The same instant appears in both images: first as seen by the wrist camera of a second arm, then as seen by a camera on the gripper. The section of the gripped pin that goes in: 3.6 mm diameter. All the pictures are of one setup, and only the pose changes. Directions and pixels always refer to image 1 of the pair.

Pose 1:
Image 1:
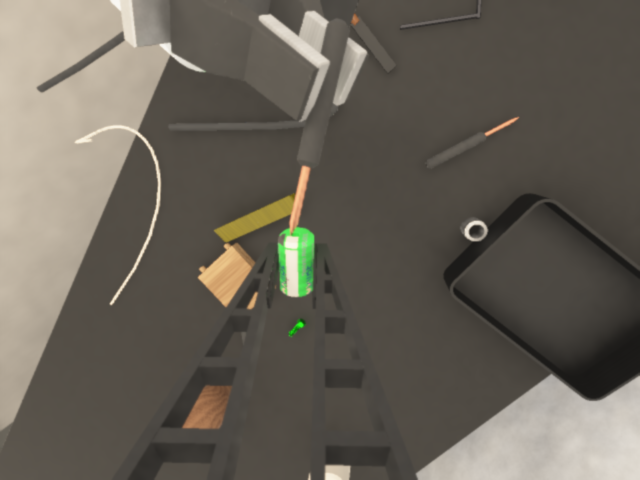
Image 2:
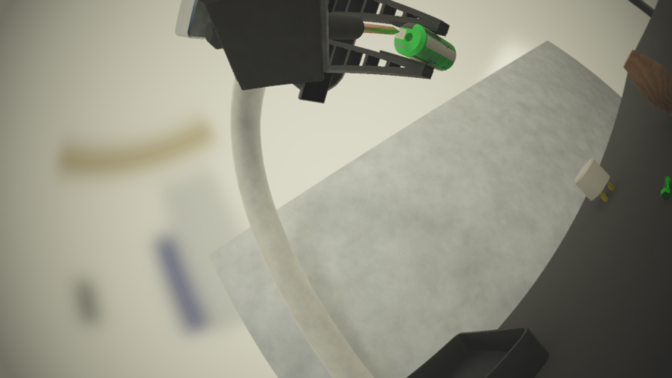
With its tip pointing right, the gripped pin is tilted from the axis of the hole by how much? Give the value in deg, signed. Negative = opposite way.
-14
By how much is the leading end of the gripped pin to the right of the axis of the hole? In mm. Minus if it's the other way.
-1.6
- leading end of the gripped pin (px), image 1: (291,235)
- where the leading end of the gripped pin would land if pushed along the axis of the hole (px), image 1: (291,239)

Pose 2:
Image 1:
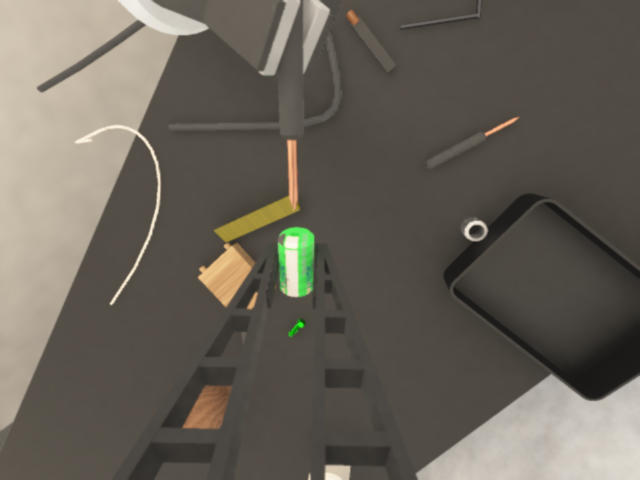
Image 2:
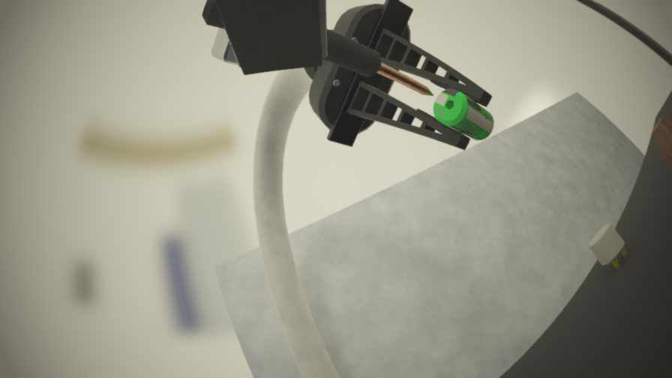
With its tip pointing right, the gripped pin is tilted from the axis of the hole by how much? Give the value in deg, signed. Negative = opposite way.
0
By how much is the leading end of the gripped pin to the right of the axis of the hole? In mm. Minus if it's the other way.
0.0
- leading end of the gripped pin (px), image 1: (294,210)
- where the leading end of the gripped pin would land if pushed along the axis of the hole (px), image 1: (294,234)

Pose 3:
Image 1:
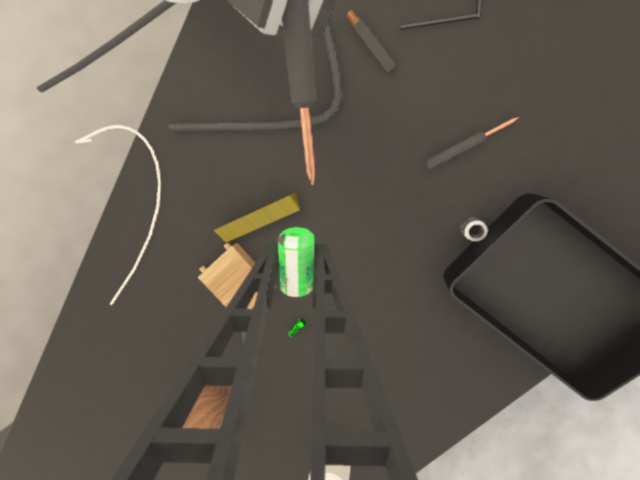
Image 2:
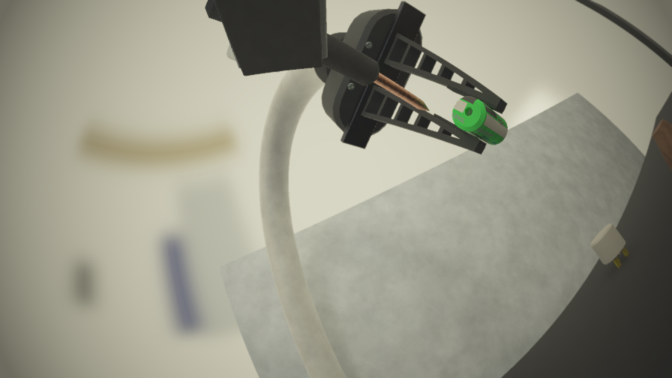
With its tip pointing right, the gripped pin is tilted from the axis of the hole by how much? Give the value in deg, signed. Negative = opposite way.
6
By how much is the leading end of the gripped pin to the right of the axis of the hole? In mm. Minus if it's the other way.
7.6
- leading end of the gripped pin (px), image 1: (312,185)
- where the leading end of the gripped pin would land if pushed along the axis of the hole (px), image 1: (312,234)

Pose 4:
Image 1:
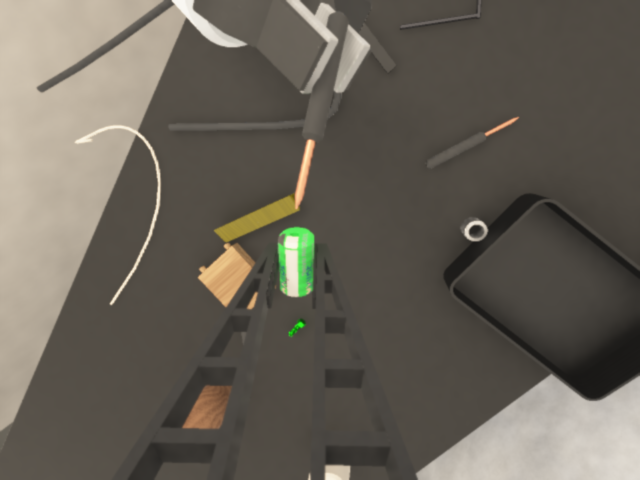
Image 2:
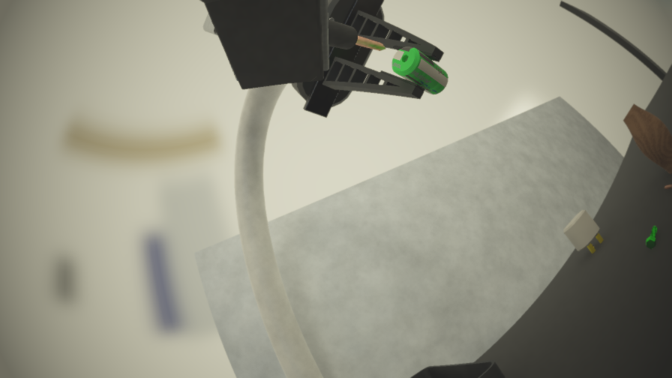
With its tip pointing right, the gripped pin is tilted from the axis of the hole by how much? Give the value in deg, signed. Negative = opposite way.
-14
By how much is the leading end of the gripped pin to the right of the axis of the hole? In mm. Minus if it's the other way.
0.9
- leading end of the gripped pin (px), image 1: (296,208)
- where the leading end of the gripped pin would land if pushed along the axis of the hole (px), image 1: (296,234)
